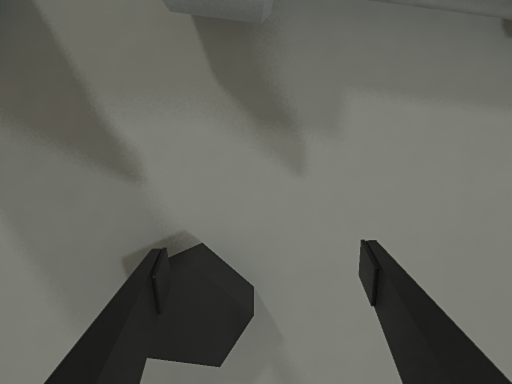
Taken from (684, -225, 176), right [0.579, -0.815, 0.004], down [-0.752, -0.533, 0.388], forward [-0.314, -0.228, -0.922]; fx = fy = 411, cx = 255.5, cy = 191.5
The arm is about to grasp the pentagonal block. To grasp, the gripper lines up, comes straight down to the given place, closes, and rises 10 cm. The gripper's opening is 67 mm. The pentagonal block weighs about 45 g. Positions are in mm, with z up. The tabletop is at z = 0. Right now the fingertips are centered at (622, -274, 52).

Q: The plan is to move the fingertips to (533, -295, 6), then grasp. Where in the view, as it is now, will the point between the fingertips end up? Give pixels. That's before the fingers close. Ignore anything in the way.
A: (197, 350)

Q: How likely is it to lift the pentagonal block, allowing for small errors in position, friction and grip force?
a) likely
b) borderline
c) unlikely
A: c
